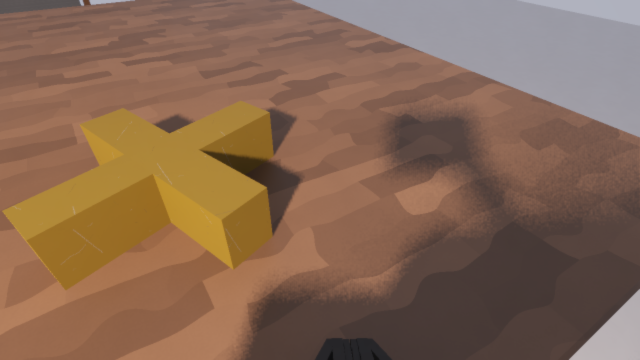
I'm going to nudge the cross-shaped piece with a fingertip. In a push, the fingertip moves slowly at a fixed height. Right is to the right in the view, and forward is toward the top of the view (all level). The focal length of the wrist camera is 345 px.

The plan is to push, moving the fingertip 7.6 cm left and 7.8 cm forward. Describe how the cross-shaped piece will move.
It slides along with almost no turn.

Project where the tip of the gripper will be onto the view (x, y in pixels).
[185, 190]

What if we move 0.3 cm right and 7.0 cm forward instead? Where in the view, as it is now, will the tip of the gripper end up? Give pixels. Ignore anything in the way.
[345, 201]

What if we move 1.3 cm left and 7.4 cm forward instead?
[311, 195]

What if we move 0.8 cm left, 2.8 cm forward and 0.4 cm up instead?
[322, 269]
